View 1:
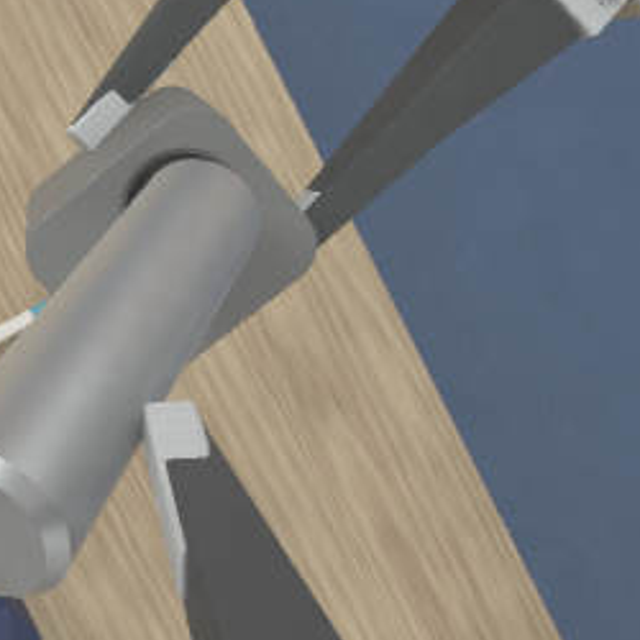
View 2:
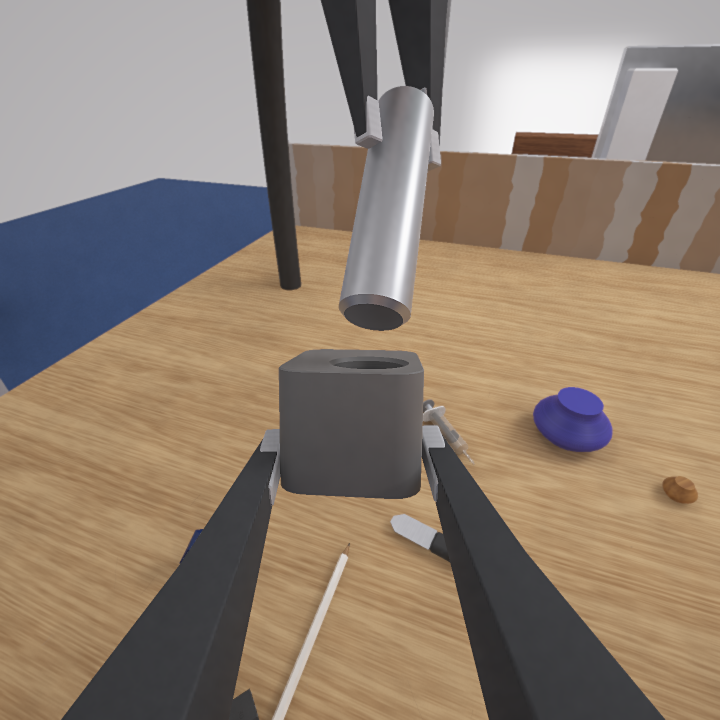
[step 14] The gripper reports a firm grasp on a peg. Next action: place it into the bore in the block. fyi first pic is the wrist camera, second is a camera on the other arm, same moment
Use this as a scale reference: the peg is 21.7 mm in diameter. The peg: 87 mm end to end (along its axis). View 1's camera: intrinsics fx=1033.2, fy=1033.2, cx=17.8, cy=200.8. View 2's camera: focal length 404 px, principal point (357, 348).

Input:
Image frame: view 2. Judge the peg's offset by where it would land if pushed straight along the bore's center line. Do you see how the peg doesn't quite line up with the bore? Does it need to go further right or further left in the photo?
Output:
It needs to go further left.

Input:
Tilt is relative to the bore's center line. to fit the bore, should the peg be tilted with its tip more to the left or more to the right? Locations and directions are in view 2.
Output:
right

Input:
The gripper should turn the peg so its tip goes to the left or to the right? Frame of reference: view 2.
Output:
So the tip goes to the right.

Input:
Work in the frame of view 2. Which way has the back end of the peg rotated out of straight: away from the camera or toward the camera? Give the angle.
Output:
Away from the camera, 28°

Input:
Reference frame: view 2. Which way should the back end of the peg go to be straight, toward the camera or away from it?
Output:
Toward the camera, by 28°.

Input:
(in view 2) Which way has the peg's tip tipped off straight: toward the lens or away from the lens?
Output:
Toward the lens, by 28°.

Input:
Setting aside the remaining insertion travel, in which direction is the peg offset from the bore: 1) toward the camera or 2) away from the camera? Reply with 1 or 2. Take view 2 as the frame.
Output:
1
